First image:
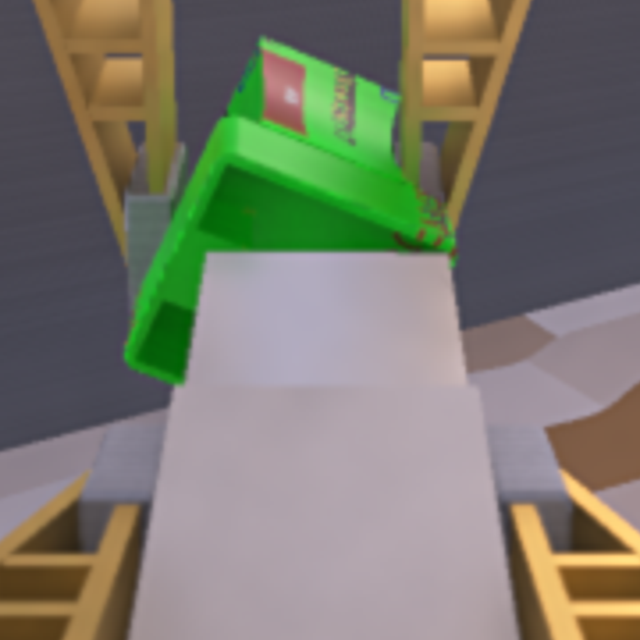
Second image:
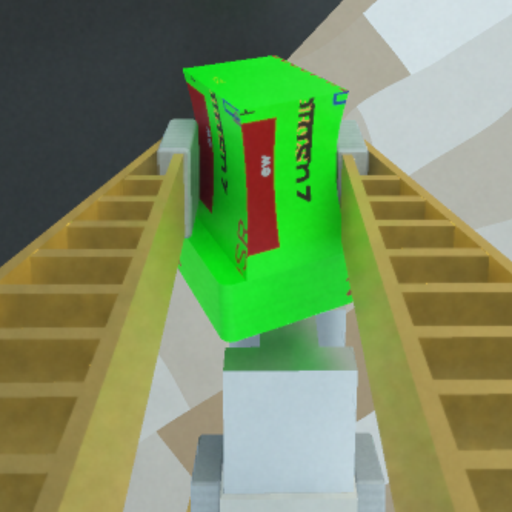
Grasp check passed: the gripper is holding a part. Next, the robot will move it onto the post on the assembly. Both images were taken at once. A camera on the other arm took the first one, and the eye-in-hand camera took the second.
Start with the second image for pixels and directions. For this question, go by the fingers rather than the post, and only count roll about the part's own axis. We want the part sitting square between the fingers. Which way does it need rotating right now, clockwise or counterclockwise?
It needs rotating clockwise, by 25°.
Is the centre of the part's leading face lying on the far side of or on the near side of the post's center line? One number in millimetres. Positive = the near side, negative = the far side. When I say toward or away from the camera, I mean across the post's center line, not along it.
0.3
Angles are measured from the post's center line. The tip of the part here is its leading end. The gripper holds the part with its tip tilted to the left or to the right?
The tip is tilted to the right.
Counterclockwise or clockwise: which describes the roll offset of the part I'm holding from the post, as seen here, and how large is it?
Counterclockwise, 25°.
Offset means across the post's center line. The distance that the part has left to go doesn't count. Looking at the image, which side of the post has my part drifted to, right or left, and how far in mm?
Left, 4.3 mm
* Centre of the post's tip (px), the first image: (327, 357)
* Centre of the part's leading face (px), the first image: (289, 306)
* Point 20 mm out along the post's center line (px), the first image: (328, 270)
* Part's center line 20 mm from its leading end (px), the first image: (287, 228)
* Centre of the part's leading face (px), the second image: (267, 279)
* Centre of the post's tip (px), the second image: (288, 327)
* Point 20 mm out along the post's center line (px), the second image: (289, 236)
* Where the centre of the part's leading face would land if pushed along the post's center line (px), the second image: (267, 328)
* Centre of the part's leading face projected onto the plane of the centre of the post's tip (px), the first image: (287, 356)
